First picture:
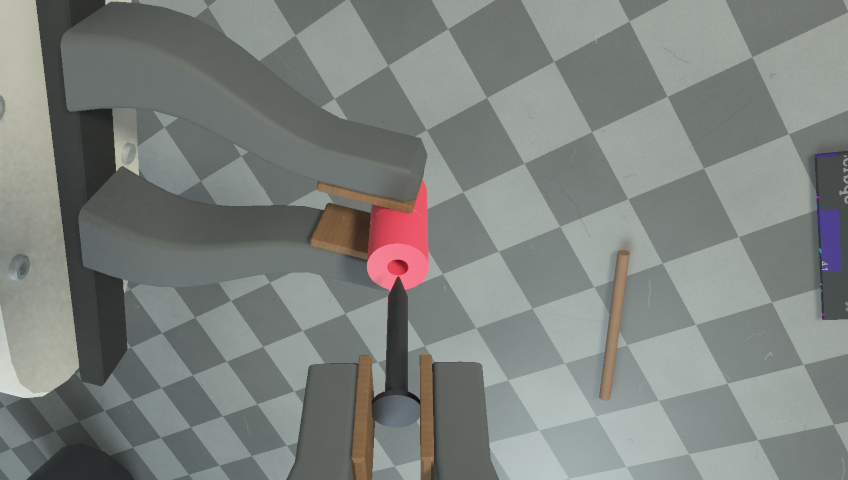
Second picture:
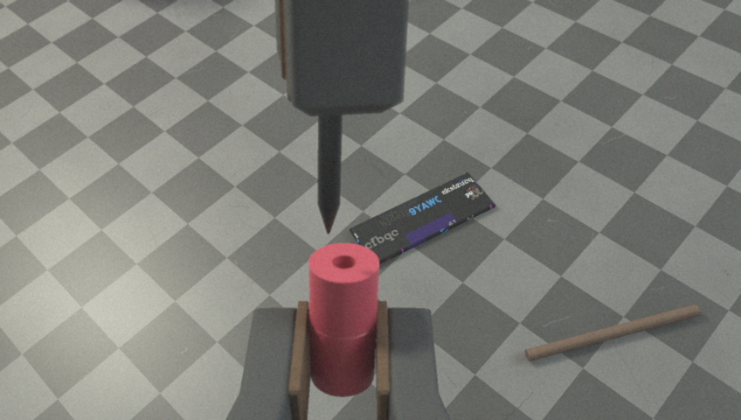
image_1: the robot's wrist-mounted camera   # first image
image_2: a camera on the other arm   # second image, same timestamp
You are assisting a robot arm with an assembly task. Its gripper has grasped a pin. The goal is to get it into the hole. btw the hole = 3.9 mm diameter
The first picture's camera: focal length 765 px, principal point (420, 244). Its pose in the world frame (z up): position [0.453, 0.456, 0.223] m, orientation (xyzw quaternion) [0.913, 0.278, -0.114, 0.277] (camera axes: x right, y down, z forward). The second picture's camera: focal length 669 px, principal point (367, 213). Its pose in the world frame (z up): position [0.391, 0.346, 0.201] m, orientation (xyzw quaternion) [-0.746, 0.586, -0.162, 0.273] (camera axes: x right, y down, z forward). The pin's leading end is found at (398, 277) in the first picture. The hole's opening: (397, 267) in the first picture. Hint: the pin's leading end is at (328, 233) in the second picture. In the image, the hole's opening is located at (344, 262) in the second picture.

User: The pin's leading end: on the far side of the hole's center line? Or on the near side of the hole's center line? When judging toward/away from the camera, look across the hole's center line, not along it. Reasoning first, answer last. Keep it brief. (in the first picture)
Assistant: The first picture: tip at (398, 277), hole at (397, 267)
The second picture: tip at (328, 233), hole at (344, 262)
Let g be the gap along the axis, d the offset away from the first picture's camera, and s the offset to the right in the first picture
s ≈ 0.1 mm
In the first picture it looks 1.7 mm out along the axis: 0.65 g + 0.76 d = 1.7
In the second picture it looks -2.5 mm across the axis (right is positive): 0.99 d - 0.13 s = -2.5
Solving: g = 5.6 mm, d = -2.5 mm
So: Near side
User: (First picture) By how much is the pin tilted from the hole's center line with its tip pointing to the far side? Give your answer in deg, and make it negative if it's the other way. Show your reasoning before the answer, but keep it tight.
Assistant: Tip at (398, 277)
20 mm back along its center line: (396, 364)
If it were straight, that would be at (396, 363)
The difference has a component of 1.2 px to the far side
At about 4.39 px/mm, that's 1.2 / 4.39 = 0.3 mm
Its back end leans asin(0.3 / 20) = 1° that way, so its tip points to the near side
So: -1
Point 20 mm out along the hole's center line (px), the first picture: (395, 348)
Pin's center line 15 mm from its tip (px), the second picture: (329, 143)
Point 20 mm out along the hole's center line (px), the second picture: (345, 146)
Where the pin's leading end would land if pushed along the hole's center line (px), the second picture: (328, 262)
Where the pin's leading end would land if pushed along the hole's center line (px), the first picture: (398, 257)
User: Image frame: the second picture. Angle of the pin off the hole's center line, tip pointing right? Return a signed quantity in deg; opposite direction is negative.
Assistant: -1
